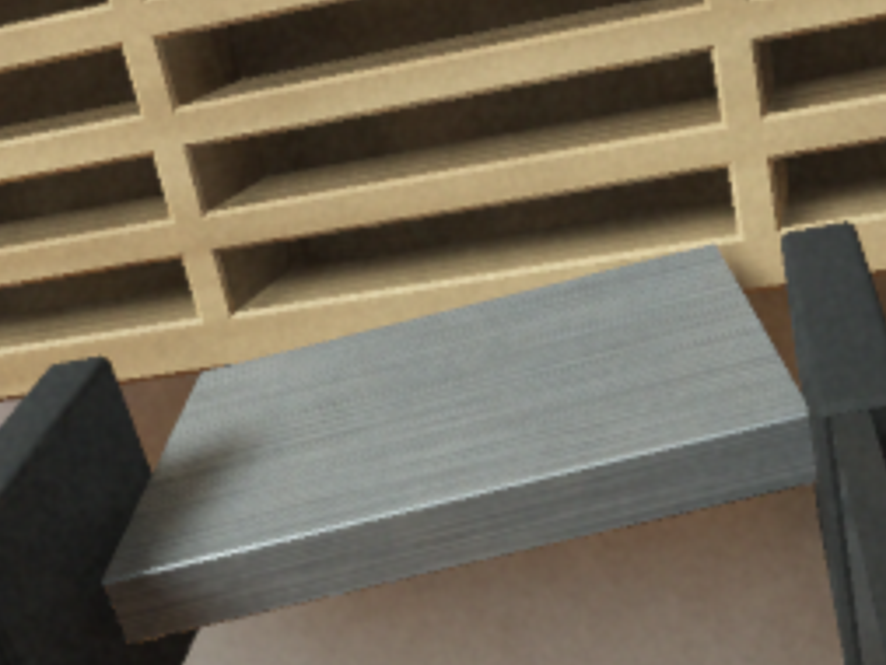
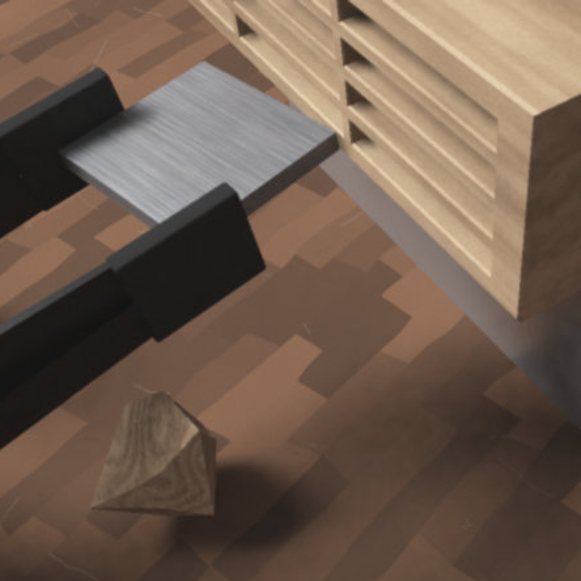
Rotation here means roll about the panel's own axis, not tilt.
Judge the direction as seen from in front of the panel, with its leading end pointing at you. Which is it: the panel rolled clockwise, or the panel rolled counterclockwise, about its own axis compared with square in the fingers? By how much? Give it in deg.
Clockwise, 2°
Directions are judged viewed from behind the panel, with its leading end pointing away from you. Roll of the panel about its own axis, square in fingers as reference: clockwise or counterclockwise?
Counterclockwise
